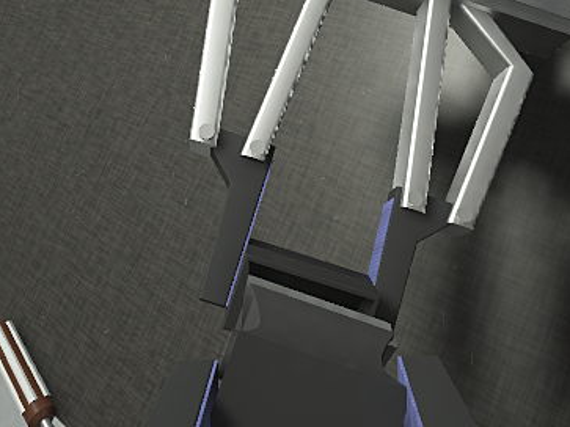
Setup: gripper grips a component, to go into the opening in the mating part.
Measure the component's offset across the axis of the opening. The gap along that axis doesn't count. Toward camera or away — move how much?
2 mm away from the camera.

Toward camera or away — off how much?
2 mm toward the camera.

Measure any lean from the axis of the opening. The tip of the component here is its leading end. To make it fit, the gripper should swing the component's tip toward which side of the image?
Left

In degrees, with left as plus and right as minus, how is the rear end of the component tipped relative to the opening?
+4°

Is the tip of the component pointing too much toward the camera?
Yes

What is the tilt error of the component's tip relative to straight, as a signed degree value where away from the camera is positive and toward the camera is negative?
-5°

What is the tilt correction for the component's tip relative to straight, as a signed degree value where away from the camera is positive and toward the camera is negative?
+5°
